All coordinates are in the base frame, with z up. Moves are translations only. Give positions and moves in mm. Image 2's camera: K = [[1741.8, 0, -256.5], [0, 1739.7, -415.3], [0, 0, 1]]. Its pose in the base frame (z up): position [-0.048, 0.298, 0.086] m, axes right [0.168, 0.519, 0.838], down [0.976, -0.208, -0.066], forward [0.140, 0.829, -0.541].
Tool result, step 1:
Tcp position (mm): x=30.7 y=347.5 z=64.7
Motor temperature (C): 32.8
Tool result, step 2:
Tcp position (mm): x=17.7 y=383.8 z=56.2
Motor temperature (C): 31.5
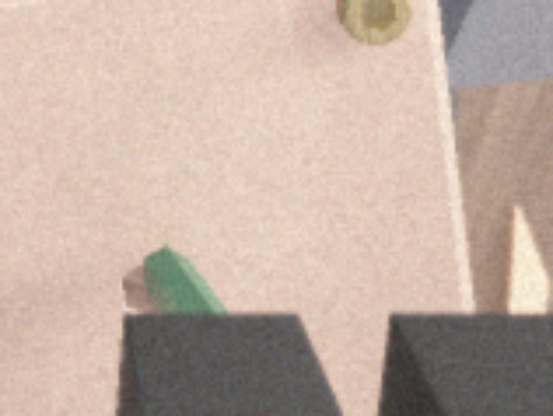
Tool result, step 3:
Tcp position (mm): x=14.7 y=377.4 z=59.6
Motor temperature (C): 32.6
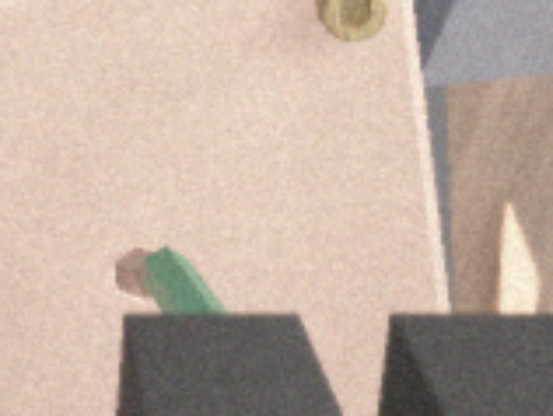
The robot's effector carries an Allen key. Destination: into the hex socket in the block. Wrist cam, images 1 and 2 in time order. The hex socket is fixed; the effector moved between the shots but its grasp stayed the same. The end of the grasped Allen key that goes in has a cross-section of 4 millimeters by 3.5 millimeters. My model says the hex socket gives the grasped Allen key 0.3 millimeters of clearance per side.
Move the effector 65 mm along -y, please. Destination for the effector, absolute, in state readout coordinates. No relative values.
x=14.7 y=312.4 z=59.6
